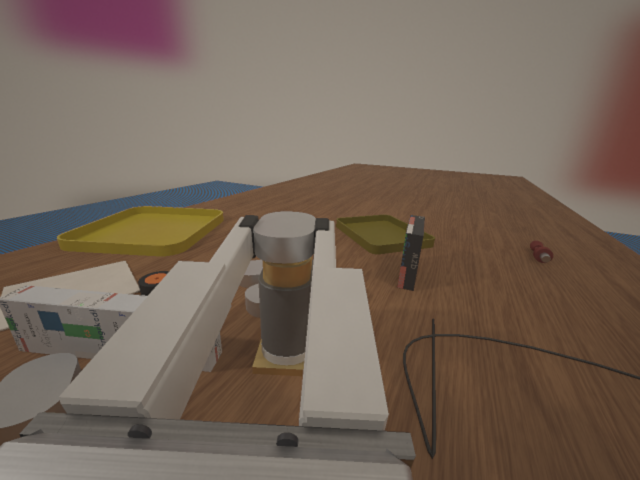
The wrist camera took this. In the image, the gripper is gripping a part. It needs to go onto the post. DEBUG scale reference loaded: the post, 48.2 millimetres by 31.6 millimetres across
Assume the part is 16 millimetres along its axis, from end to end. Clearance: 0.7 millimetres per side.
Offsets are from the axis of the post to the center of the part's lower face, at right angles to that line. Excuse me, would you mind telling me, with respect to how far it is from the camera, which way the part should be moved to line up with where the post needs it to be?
Farther from the camera

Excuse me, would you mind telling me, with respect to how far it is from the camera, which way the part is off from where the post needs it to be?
Too near the camera

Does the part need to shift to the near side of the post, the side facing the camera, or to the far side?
far

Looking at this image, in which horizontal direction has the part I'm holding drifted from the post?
To the left.

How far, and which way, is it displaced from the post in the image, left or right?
1.3 mm left
